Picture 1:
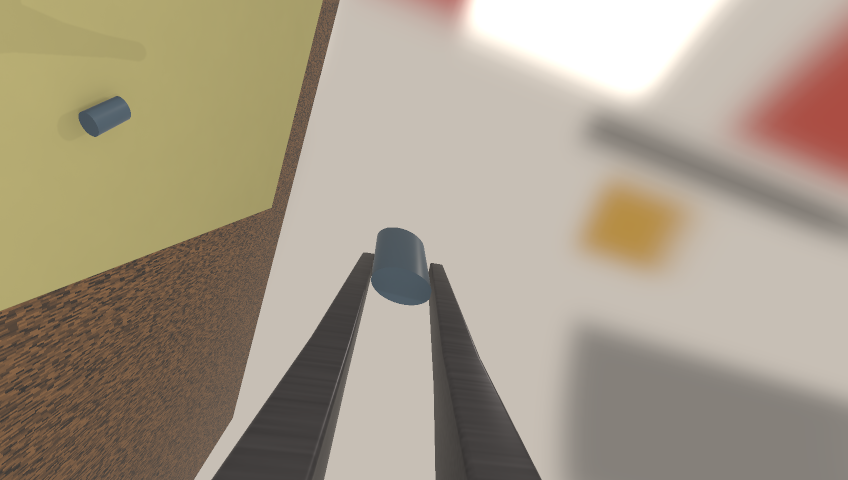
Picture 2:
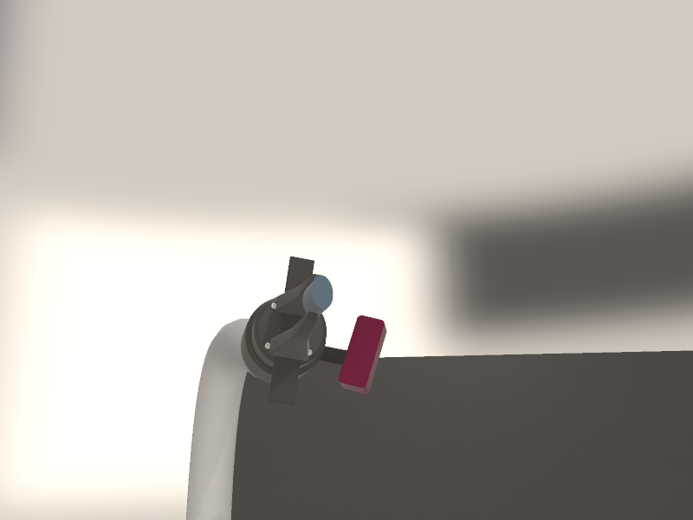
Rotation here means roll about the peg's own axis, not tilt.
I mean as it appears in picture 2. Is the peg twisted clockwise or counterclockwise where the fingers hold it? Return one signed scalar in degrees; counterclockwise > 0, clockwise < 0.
15
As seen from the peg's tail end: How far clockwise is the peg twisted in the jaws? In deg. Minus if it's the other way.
15
